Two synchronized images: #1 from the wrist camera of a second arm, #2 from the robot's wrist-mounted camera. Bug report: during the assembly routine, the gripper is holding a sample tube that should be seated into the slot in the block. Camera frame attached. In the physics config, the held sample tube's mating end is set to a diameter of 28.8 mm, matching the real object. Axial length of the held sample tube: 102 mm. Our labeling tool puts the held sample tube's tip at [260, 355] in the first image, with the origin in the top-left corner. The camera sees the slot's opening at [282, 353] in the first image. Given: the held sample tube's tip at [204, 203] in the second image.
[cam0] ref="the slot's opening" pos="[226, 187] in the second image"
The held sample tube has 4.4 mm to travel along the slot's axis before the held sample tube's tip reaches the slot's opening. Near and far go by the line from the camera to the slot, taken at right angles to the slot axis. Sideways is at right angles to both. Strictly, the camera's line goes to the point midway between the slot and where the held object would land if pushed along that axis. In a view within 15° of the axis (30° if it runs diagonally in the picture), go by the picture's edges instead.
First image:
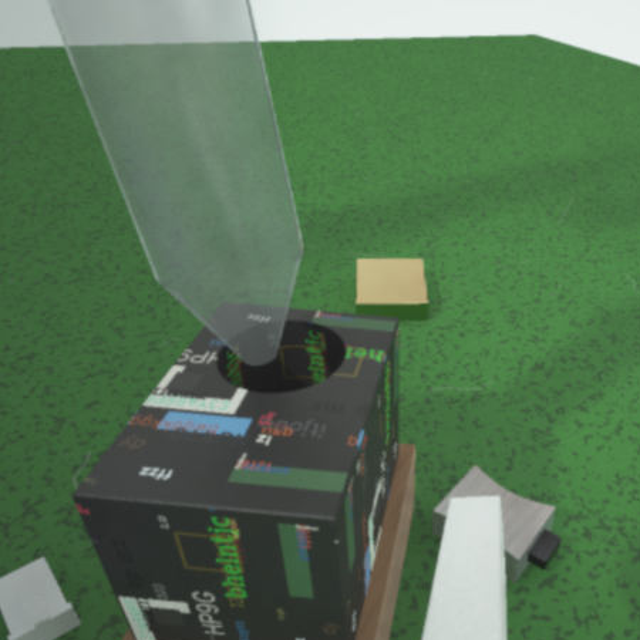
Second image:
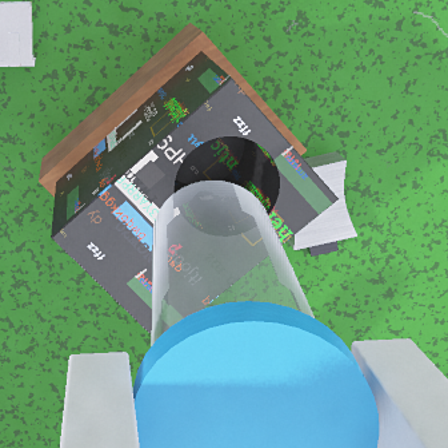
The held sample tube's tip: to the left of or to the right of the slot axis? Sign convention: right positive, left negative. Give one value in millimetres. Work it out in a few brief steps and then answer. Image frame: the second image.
Tip at [204, 203], slot at [226, 187]
Gap along the axis ≈ 4.4 mm
Pushed straight in, it lands at [202, 197]
Its miss has a component of 26.8 px left
Scale that way ≈ 3.58 px/mm
Offset = 26.8 / 3.58 = 7.5 mm
So: -7.5

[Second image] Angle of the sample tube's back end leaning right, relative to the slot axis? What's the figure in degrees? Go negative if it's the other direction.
-4

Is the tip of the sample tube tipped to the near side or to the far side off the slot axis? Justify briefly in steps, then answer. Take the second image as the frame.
Tip at [204, 203]
50 mm back along its center line: [220, 278]
If it were straight, that would be at [244, 284]
The difference has a component of 15.7 px to the near side
At about 4.28 px/mm, that's 15.7 / 4.28 = 3.7 mm
Its back end leans asin(3.7 / 50) = 4° that way, so its tip points to the far side
So: far side
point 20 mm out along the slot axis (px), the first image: [273, 281]
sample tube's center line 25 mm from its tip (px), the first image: [231, 259]
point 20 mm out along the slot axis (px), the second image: [242, 212]
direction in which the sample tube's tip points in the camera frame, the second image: [0.11, -0.27, 0.96]
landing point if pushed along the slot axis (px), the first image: [262, 370]

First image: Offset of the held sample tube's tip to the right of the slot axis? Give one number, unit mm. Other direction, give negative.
-5.0

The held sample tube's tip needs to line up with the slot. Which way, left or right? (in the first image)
right

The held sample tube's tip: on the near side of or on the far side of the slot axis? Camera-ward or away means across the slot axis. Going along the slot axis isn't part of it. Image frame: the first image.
near side

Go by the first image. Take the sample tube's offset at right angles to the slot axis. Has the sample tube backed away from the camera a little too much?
No

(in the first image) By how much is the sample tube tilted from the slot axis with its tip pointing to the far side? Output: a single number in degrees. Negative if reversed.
+1
